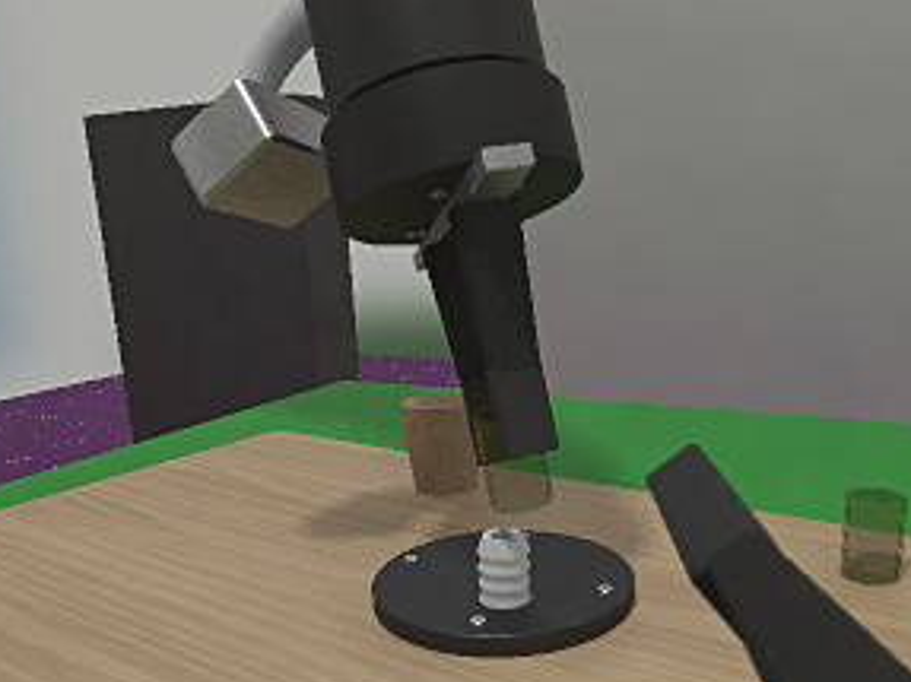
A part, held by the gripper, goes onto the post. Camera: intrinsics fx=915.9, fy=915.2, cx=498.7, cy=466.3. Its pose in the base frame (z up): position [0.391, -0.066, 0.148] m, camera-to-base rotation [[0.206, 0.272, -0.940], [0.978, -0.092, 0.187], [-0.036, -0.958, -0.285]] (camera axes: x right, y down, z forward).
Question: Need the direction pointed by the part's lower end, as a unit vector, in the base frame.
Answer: [0.00, 0.14, -0.99]
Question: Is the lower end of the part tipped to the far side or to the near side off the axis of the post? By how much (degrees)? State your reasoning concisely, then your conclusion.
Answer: If it were straight, the part would be seen about 71° from end-on
It's seen about 70° from end-on
Its tail end leans 71 - 70 = 1° to the near side, so its lower end points to the far side
Final answer: 1 degree to the far side
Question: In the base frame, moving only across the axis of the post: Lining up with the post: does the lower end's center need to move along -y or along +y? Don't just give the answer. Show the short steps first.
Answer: Move right ≈ -6.2 mm, along [0.21, 0.98, 0.00]
Move to the far side ≈ 4.0 mm, along [-0.98, 0.21, 0.00]
y: -6.2 × 0.98 + 4.0 × 0.21 = -5.2 mm
Final answer: -y
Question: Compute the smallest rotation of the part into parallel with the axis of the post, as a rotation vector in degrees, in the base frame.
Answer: [-8, 0, 0]
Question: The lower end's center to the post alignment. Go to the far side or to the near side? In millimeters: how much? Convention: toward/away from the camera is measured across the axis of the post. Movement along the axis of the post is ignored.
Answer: Hard to tell from this view: probably between 2.0 mm to the near side and 10.0 mm to the far side. I'd look again from closer, or from another side.
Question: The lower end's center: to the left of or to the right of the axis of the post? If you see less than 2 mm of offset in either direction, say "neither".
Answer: Right
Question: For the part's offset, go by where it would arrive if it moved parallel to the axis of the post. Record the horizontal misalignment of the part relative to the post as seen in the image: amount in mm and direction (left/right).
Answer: 6.2 mm right
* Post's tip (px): (502, 535)
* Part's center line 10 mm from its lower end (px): (516, 470)
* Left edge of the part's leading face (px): (490, 506)
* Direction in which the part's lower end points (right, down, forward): [0.17, 0.94, 0.31]
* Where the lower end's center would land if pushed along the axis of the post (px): (523, 539)
